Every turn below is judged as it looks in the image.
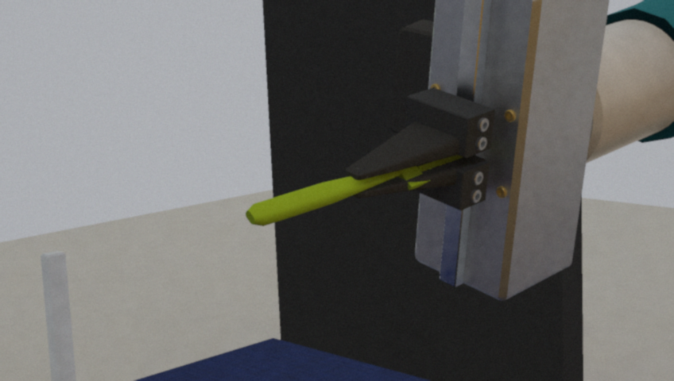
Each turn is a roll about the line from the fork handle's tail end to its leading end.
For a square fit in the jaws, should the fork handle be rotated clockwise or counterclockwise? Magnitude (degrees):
Counterclockwise, 30 degrees

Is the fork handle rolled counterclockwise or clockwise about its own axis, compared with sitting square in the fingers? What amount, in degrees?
Clockwise, 30 degrees
